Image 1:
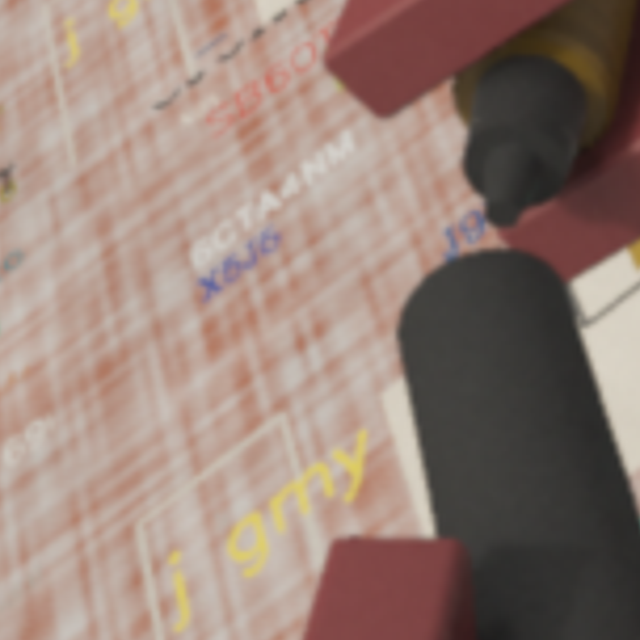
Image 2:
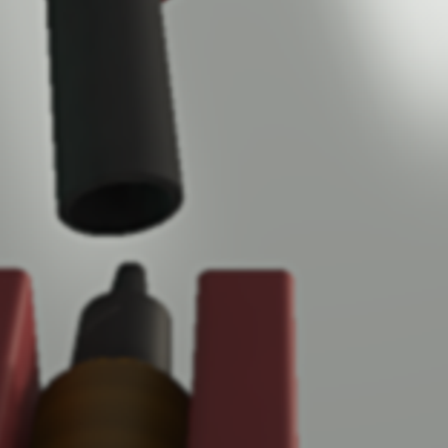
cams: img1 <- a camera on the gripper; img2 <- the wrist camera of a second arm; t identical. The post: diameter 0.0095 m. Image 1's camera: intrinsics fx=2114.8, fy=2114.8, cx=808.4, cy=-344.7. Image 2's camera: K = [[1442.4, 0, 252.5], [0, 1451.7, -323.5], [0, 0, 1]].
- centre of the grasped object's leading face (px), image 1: (484, 319)
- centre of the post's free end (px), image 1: (501, 215)
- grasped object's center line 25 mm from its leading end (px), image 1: (547, 562)
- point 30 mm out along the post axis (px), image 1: (421, 520)
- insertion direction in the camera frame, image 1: [0.04, -0.41, 0.91]
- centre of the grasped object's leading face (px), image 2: (120, 207)
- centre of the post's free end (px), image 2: (131, 271)
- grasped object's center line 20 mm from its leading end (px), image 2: (106, 35)
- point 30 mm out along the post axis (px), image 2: (152, 58)
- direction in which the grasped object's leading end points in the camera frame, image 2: [0.15, 0.68, -0.72]
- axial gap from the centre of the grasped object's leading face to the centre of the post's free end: 9.1 mm
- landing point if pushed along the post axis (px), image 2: (112, 281)
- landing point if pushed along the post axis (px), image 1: (505, 238)

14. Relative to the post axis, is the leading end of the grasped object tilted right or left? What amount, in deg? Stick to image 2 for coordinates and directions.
right, 10.7°

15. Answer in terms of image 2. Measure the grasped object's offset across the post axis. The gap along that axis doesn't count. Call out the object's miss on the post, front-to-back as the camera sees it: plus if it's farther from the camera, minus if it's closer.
+1.4 mm

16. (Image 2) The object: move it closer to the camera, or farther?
Closer

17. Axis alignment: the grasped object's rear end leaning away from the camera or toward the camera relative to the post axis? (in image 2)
toward

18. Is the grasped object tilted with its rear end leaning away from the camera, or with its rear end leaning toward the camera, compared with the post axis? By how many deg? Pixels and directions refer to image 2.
toward, 17.0°

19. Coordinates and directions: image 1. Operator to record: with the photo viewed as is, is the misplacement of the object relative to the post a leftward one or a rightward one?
Rightward
